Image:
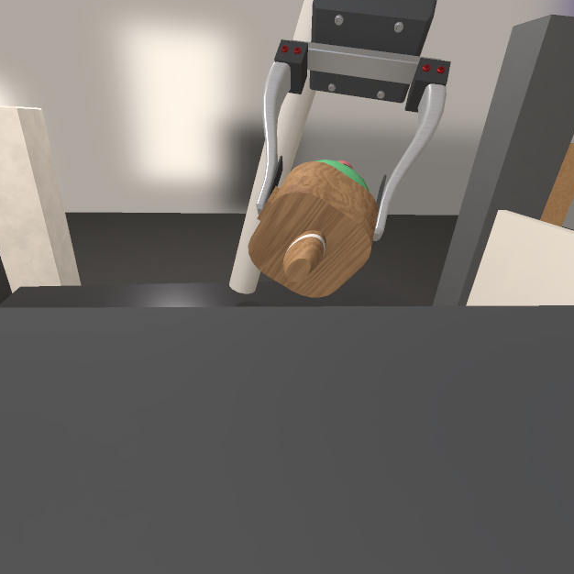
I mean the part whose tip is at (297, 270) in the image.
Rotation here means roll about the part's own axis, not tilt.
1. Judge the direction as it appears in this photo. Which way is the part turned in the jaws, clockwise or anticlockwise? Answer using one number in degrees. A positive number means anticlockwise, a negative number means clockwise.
-24
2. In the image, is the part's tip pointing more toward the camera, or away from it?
Toward
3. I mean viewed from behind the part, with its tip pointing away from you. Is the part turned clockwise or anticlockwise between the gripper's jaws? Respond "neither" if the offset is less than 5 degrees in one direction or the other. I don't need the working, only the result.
Anticlockwise
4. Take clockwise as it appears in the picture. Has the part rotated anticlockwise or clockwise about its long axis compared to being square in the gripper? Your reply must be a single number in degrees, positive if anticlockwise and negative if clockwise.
-24
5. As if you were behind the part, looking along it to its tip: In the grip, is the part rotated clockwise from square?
No
